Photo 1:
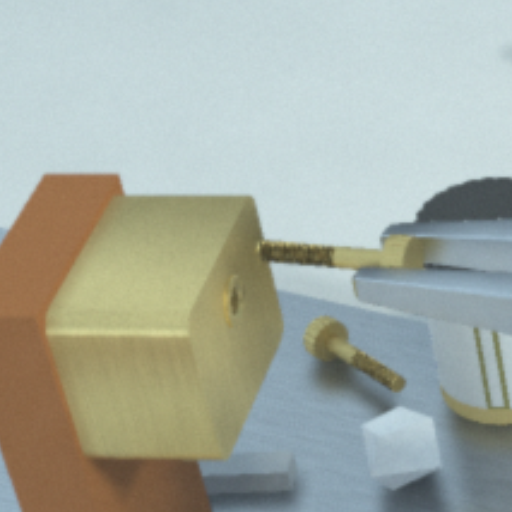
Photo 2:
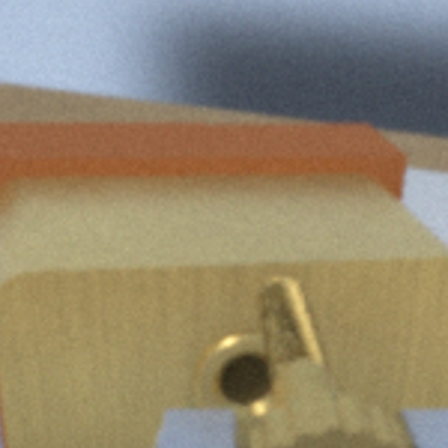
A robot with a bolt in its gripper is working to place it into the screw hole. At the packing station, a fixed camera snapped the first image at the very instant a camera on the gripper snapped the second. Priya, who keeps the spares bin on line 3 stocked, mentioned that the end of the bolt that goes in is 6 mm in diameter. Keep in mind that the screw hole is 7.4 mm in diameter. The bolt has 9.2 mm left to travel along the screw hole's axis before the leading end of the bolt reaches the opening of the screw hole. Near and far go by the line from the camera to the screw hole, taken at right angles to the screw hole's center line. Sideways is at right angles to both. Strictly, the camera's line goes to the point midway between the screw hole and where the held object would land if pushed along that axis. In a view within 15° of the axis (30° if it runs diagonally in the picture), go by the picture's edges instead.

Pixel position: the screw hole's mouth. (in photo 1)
[237, 301]
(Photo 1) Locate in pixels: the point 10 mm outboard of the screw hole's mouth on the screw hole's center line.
[274, 302]
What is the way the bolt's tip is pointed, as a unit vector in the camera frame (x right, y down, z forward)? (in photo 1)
[-0.97, -0.11, 0.24]
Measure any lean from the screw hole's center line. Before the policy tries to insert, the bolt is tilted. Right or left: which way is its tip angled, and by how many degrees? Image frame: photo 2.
Right, 7 degrees
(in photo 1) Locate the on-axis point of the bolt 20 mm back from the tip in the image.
[332, 256]
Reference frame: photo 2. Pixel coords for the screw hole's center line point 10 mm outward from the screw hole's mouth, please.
[266, 422]
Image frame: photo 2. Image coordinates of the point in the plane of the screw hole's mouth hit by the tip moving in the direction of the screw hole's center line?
[264, 270]
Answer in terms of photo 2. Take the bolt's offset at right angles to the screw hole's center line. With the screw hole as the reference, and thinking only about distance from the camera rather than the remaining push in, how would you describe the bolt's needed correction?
Further from the camera
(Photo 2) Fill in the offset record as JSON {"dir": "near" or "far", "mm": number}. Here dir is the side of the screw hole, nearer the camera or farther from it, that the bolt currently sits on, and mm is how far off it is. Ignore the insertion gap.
{"dir": "near", "mm": 13}
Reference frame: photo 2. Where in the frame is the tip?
[282, 300]
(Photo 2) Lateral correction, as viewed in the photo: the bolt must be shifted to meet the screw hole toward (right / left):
Left
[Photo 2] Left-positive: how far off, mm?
-8 mm
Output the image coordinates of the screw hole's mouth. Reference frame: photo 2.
[248, 384]
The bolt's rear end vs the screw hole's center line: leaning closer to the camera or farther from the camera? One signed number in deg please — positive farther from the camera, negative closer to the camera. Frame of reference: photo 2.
-5
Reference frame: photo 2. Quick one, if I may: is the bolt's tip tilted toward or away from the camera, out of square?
Away
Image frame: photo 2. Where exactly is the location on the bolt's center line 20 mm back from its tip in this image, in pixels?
[301, 378]
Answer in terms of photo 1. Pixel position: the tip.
[261, 250]
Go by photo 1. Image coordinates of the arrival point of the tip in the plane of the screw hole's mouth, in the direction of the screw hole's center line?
[226, 250]
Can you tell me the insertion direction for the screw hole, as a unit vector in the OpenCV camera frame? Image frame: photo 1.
[-0.99, -0.02, 0.12]
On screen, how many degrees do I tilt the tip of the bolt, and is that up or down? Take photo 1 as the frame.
4°, down
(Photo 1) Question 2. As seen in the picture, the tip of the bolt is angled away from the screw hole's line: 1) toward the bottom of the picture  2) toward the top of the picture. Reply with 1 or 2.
2
